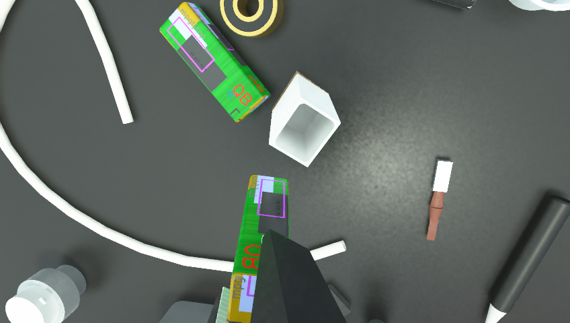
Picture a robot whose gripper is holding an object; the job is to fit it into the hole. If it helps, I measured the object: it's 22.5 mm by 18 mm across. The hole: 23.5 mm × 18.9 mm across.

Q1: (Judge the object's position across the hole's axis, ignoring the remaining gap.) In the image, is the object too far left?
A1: Yes
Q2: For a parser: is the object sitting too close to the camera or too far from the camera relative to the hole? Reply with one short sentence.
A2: It is too far from the camera.
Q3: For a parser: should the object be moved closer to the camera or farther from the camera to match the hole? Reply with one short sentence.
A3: It should be moved closer to the camera.
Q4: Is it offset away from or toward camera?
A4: Away
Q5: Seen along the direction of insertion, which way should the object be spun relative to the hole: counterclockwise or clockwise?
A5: It should be spun clockwise.
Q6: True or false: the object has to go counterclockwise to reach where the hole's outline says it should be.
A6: False.
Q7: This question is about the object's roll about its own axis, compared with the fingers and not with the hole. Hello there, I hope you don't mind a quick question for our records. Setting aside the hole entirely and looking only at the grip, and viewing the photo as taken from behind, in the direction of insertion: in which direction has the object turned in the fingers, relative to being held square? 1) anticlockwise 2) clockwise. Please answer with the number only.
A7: 1
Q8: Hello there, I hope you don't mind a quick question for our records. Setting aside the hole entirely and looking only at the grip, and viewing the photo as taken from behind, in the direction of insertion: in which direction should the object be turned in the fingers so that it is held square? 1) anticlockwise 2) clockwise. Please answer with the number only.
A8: 2
